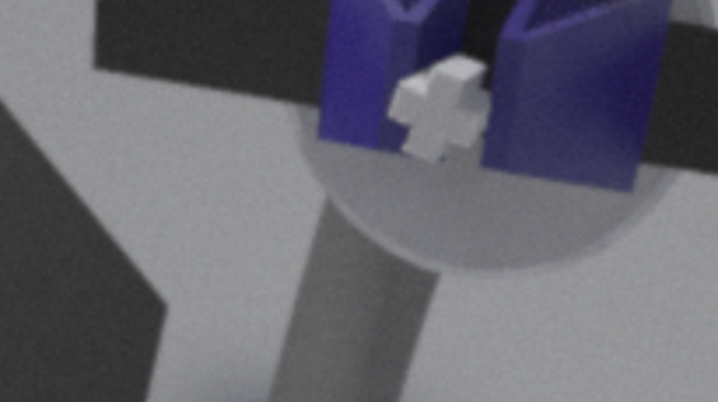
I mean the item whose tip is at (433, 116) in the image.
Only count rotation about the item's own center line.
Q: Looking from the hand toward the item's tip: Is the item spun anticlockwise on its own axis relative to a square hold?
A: yes

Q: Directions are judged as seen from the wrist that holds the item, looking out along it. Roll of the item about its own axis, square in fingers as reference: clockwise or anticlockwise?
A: anticlockwise

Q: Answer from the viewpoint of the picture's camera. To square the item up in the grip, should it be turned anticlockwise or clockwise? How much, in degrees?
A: anticlockwise, 12°
